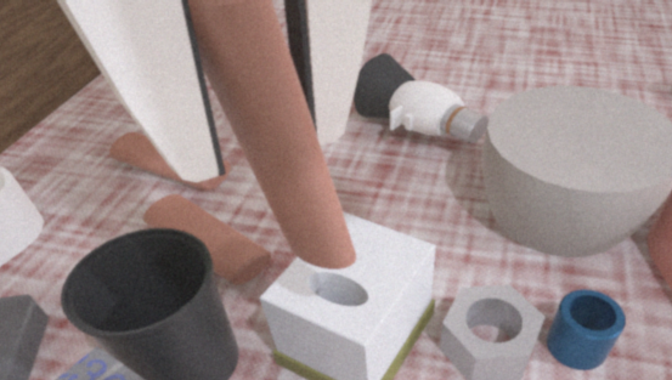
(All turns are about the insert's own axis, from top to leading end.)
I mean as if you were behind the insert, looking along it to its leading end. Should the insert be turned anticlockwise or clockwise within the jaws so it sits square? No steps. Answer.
clockwise

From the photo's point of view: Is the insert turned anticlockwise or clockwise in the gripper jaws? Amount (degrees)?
17 deg anticlockwise

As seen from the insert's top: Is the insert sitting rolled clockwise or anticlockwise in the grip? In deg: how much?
17 deg anticlockwise

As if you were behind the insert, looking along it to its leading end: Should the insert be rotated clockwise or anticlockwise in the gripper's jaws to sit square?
clockwise
